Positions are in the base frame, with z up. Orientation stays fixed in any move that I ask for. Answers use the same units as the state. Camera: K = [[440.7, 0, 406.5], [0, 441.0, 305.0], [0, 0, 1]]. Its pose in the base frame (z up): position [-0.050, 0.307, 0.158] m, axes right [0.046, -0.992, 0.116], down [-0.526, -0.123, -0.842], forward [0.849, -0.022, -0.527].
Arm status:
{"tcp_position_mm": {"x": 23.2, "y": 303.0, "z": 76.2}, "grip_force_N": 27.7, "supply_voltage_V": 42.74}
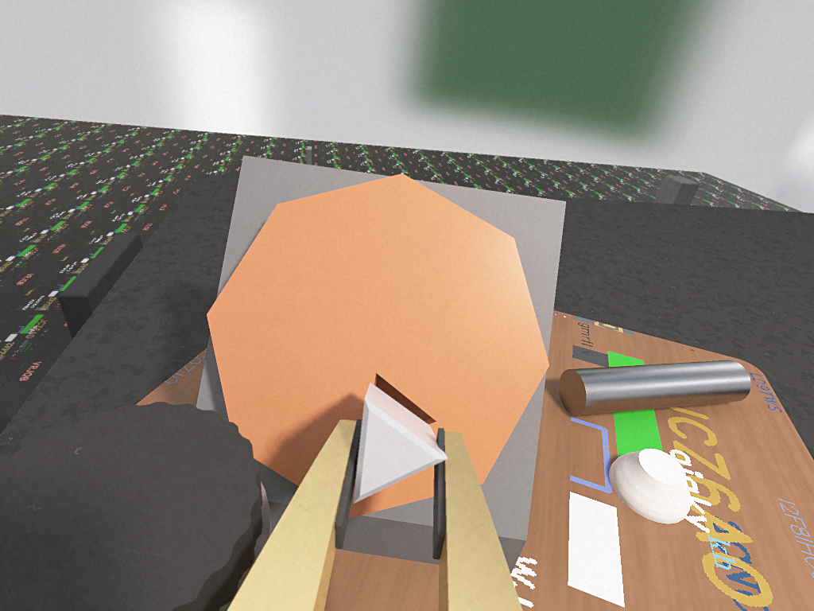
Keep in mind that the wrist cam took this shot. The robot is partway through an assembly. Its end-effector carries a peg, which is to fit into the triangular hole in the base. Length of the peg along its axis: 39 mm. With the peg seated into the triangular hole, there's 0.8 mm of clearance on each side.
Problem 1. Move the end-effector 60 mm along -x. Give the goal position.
{"x": -36.8, "y": 303.0, "z": 76.2}

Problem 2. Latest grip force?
27.7 N

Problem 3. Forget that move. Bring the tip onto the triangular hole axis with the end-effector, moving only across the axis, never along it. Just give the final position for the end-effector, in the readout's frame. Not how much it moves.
{"x": 23.5, "y": 301.9, "z": 76.7}
